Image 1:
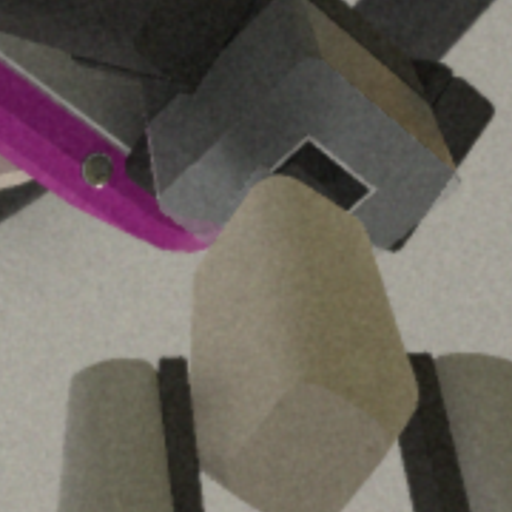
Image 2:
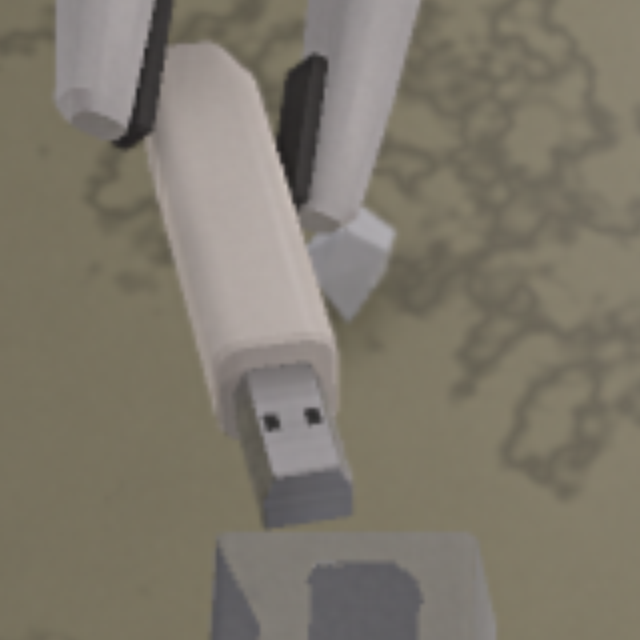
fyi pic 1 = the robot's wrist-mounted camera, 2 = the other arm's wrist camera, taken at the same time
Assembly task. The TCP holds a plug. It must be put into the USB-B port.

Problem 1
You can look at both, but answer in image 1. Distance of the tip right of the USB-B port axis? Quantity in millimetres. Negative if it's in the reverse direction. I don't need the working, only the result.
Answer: -3.7
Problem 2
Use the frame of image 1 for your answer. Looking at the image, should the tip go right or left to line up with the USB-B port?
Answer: Right
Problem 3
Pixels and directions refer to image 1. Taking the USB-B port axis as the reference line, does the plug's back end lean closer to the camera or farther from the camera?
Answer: Closer
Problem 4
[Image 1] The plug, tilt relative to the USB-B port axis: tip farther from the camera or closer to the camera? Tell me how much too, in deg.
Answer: Farther, 19 deg
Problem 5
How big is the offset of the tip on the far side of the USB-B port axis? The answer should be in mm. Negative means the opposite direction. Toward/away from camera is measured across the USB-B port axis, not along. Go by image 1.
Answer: -3.2
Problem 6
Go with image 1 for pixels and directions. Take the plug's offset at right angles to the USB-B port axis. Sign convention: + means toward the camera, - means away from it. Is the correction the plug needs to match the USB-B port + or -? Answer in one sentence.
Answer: The correction is -.
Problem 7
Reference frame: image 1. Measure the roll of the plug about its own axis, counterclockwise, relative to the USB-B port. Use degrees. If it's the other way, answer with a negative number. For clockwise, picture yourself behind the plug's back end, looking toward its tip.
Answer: 10
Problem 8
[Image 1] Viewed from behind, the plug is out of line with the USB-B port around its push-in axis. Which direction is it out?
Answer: Counterclockwise
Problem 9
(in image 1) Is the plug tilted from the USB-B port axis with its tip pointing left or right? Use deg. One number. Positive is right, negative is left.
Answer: 1
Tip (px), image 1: [272, 221]
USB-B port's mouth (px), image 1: [308, 193]
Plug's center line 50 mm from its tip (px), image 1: [305, 450]
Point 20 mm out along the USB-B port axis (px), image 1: [345, 324]
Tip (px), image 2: [308, 498]
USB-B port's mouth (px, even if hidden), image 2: [363, 584]
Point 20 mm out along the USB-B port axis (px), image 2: [371, 376]
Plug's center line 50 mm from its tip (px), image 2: [192, 91]
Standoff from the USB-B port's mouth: 7.4 mm
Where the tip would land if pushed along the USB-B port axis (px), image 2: [304, 577]
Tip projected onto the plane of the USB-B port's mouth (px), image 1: [261, 176]
